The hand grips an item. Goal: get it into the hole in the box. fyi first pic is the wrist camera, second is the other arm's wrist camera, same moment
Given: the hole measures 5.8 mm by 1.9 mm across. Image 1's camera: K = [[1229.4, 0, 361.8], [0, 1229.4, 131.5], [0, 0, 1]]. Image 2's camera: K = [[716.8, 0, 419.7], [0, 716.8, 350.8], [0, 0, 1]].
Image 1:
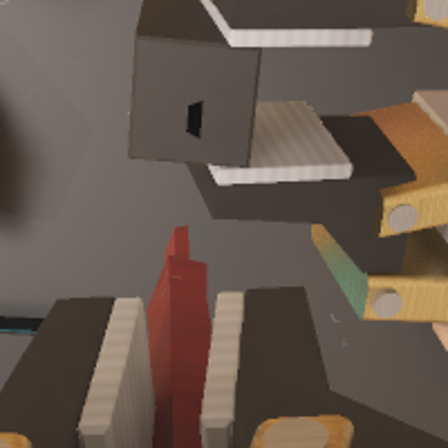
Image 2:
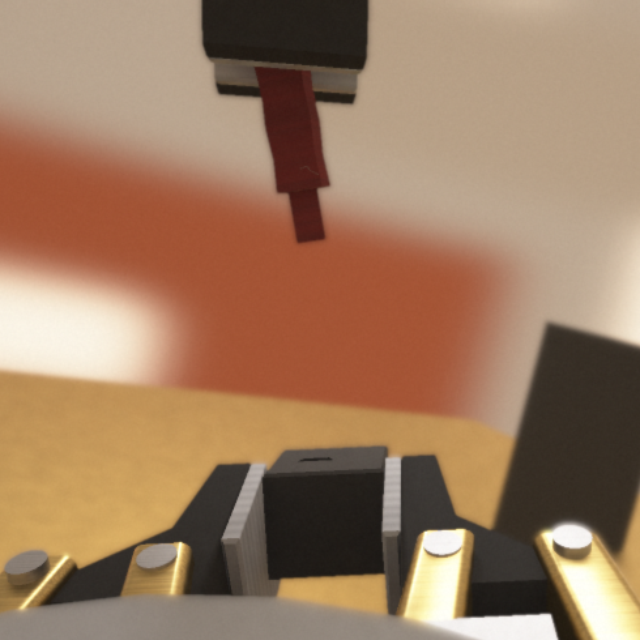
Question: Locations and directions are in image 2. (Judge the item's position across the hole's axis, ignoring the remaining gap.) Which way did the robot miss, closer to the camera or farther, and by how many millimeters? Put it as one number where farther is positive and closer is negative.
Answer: +1 mm
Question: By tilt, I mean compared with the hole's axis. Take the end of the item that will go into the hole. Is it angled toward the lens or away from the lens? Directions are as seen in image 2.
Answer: Away from the lens
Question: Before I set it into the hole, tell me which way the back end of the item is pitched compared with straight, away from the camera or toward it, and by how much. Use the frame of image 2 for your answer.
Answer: Toward the camera by 4°
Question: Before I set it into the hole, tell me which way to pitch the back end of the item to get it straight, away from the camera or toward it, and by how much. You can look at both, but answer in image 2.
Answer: Away from the camera by 4°
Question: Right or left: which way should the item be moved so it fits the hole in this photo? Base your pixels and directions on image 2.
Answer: left
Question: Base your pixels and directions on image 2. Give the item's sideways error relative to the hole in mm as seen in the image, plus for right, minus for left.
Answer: +1 mm
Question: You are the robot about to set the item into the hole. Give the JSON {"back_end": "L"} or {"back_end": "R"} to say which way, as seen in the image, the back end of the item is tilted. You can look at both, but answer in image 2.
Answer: {"back_end": "L"}
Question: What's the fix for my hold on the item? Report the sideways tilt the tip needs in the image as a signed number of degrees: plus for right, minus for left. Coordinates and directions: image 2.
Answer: -7°
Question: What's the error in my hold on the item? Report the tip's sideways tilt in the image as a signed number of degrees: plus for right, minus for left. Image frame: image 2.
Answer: 7°
